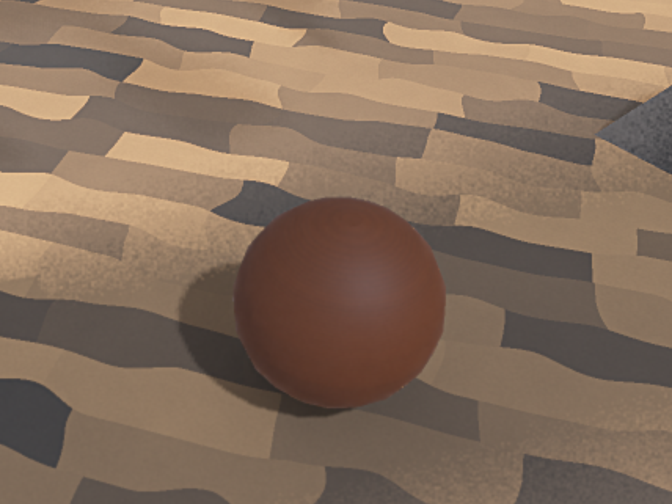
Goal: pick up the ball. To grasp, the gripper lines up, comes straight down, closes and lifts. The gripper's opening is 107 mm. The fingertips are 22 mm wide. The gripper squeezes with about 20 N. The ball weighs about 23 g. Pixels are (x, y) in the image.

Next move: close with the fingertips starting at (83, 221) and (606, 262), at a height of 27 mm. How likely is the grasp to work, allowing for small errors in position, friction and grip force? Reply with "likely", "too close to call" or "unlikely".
too close to call
